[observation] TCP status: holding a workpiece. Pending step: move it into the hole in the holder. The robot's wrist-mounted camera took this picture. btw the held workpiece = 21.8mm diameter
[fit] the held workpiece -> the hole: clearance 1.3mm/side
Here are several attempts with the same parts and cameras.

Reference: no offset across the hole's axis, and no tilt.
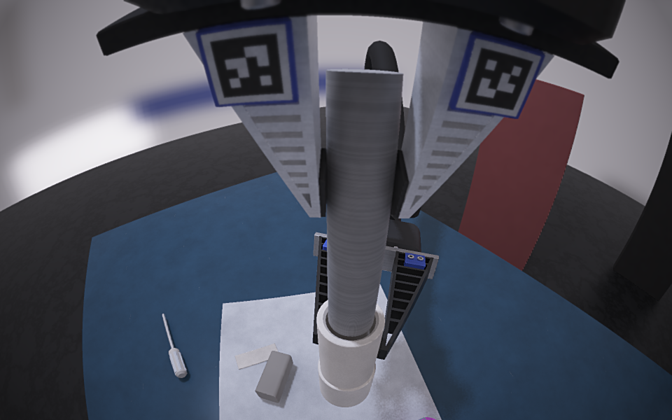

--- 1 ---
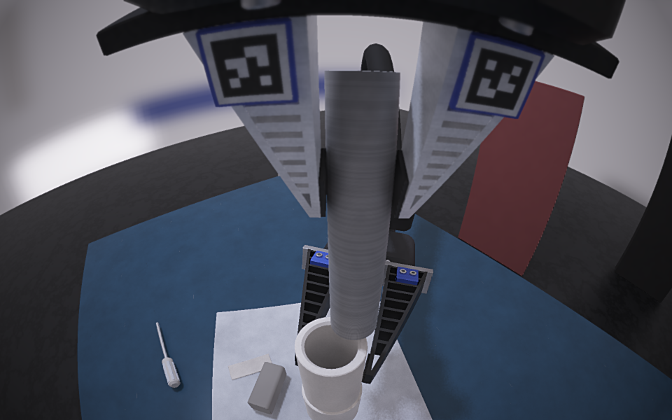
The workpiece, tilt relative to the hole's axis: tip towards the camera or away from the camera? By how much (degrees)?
1 degree towards

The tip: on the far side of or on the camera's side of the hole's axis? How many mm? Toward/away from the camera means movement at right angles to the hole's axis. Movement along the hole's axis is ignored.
12.3 mm to the far side

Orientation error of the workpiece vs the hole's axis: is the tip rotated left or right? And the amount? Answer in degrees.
1 degree right

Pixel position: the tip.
[353, 321]

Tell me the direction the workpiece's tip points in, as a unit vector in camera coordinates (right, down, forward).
[0.01, 0.87, 0.48]

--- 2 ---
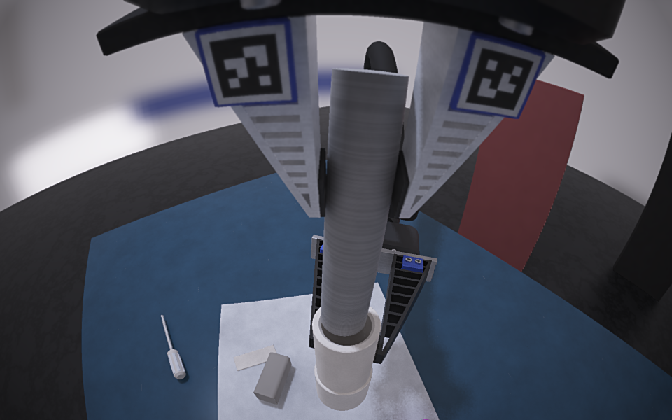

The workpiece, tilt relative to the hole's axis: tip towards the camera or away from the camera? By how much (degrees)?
0 degrees

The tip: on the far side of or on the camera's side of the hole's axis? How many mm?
2.2 mm to the far side

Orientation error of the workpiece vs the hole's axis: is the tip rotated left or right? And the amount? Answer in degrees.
3 degrees left

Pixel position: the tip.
[343, 317]

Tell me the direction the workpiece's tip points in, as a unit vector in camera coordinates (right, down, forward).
[-0.06, 0.85, 0.52]

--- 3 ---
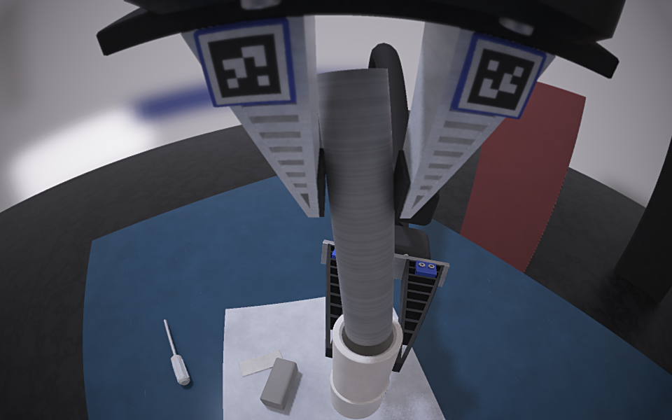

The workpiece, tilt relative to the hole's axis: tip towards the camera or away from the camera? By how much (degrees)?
4 degrees towards

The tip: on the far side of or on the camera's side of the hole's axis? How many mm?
1.9 mm to the far side

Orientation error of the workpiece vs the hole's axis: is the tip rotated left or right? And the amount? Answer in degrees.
7 degrees right

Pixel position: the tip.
[368, 327]

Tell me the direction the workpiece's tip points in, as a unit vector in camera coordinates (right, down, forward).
[0.10, 0.90, 0.43]

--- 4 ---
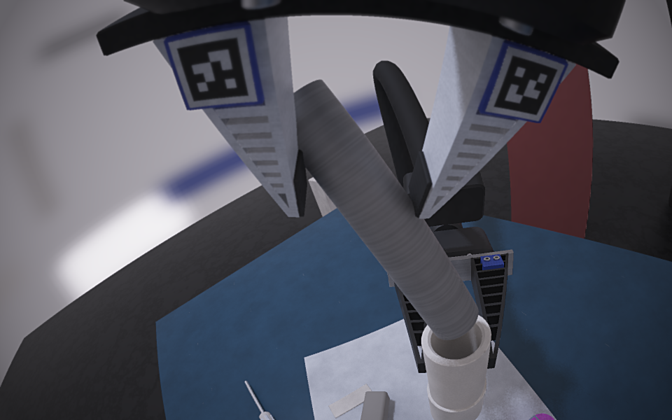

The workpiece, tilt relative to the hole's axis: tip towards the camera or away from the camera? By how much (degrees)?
2 degrees towards

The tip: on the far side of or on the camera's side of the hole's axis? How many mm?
0.3 mm to the far side

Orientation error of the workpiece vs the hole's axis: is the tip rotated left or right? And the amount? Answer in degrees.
21 degrees right

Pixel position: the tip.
[455, 319]

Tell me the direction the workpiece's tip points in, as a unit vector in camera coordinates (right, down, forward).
[0.60, 0.78, 0.19]

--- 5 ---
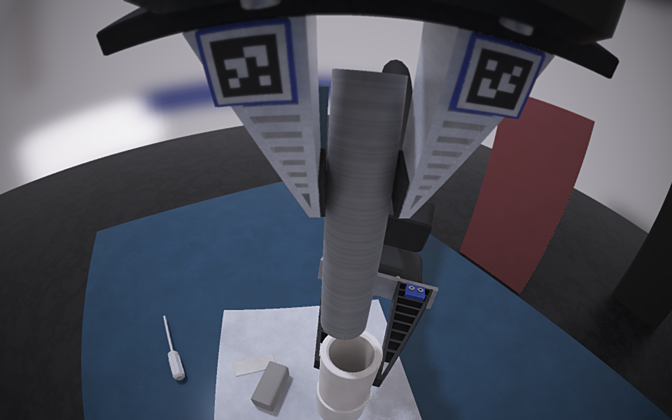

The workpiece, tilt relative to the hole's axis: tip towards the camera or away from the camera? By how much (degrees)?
1 degree towards

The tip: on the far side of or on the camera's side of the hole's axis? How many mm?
2.6 mm to the far side

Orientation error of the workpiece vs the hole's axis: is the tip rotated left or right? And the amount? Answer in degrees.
0 degrees

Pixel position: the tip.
[343, 321]

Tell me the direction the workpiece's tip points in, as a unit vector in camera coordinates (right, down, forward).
[-0.06, 0.87, 0.49]

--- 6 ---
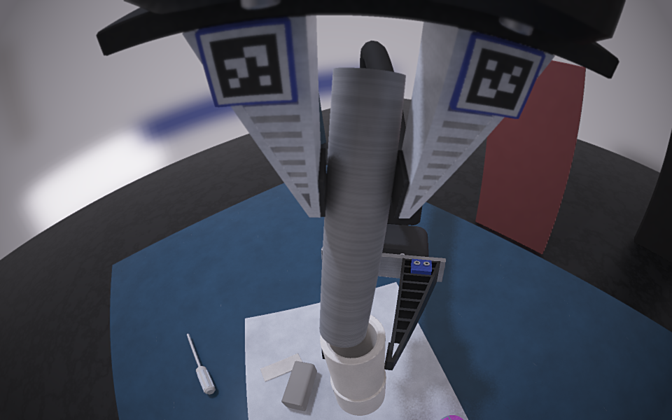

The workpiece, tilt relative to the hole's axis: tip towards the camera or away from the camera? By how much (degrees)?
5 degrees towards

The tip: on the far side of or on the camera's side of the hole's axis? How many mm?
3.1 mm to the camera's side

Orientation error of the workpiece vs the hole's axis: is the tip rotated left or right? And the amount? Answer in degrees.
11 degrees left

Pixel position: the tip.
[343, 329]

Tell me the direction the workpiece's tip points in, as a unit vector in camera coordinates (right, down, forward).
[-0.06, 0.91, 0.42]

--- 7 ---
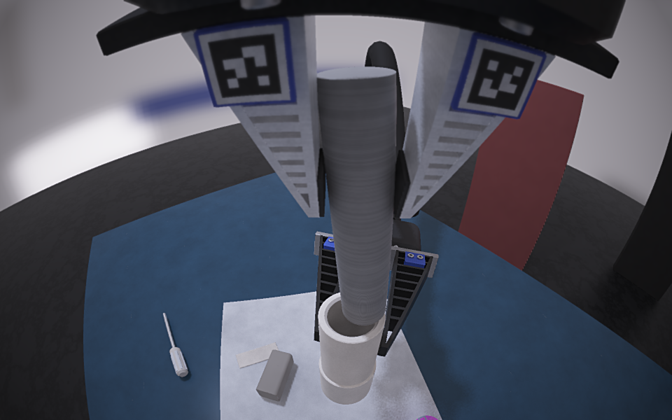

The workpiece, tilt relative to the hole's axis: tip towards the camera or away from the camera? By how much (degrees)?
6 degrees away

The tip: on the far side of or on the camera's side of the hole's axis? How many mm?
4.8 mm to the far side

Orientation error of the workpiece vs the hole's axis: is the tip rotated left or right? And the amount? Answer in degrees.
4 degrees right

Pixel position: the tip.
[364, 306]

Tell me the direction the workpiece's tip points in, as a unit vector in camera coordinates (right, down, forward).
[0.08, 0.80, 0.60]
